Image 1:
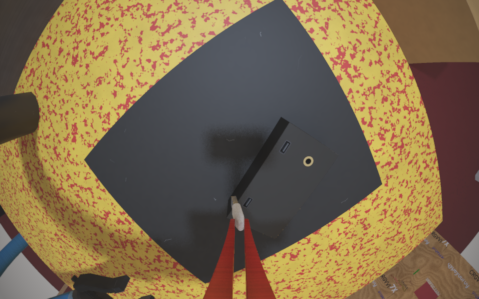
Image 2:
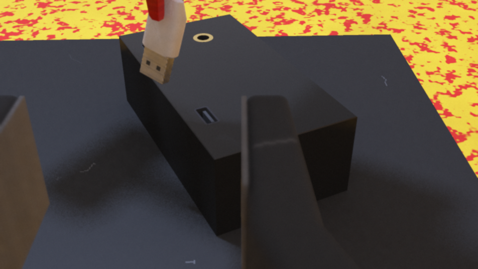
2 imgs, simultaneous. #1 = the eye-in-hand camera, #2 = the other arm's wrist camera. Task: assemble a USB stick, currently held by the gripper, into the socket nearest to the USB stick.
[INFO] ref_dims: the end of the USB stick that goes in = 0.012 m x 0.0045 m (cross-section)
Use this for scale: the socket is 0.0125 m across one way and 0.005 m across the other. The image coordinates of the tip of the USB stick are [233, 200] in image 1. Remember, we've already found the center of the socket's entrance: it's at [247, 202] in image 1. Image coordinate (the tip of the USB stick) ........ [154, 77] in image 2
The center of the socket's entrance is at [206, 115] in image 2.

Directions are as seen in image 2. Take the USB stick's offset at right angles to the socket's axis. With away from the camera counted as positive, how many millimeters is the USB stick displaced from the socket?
-1.7 mm
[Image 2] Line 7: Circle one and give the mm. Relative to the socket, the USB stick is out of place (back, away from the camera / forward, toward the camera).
Forward, toward the camera, 1.7 mm
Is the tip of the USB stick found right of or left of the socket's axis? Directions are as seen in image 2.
left
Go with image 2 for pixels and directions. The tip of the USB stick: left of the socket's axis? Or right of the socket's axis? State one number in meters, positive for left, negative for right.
+0.0205
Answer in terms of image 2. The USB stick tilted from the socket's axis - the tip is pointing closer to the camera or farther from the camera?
closer
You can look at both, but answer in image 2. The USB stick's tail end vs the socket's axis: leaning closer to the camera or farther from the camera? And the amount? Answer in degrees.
farther, 3°
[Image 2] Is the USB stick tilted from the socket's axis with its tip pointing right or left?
left
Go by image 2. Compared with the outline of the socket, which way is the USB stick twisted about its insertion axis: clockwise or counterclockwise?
It's twisted counterclockwise.
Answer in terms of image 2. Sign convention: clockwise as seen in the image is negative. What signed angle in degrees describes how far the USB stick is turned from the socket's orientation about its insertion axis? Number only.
30
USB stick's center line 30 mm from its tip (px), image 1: [240, 223]
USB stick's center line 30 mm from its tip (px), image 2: [169, 6]
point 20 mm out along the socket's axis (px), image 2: [205, 74]
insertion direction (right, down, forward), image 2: [0.00, 0.82, 0.57]
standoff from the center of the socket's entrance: 0.0207 m
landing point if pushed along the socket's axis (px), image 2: [158, 120]
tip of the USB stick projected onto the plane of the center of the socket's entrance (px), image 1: [234, 190]
